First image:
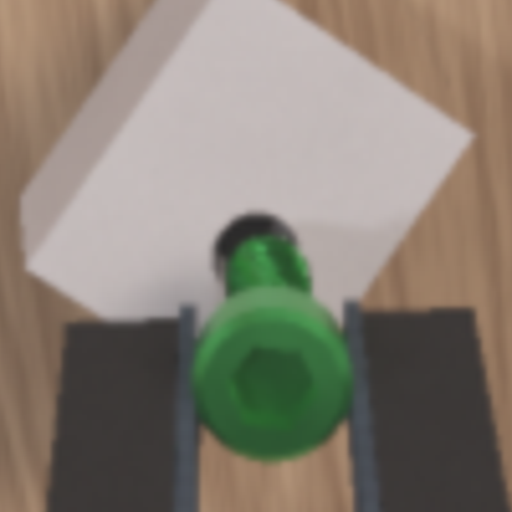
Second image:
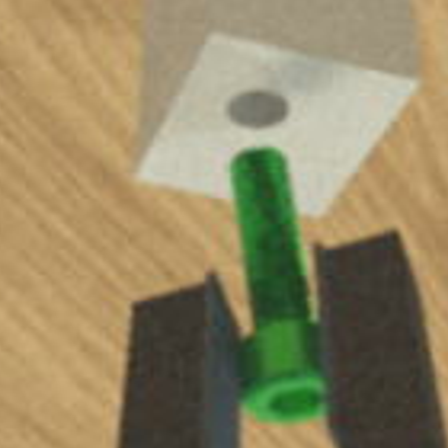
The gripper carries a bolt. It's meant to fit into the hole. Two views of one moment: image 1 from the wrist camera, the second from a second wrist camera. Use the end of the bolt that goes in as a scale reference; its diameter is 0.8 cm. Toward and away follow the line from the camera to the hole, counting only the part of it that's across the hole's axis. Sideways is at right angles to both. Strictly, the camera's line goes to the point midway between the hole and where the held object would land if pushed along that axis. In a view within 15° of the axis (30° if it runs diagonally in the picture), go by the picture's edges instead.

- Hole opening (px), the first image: (256, 256)
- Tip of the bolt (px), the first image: (268, 276)
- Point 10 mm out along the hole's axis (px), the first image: (270, 281)
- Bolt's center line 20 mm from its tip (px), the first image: (270, 334)
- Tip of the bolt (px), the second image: (258, 162)
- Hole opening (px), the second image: (257, 110)
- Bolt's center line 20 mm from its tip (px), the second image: (278, 291)
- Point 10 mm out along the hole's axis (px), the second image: (257, 170)
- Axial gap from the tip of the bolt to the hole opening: 8.6 mm
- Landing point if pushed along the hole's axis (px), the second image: (258, 110)
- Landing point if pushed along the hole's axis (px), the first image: (256, 255)
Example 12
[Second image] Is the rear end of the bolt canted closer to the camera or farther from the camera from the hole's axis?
Closer
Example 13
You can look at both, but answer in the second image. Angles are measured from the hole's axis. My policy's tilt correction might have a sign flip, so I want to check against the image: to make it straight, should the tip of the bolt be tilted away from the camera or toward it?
The tip should be tilted toward the camera.
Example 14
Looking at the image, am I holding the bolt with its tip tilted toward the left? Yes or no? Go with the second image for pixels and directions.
Yes
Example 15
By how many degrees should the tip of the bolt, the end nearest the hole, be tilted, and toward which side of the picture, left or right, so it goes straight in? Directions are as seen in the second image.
7° to the right
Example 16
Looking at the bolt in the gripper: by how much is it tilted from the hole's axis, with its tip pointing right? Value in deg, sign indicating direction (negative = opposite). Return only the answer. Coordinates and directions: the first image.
+7
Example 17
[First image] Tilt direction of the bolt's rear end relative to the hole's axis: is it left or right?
Left
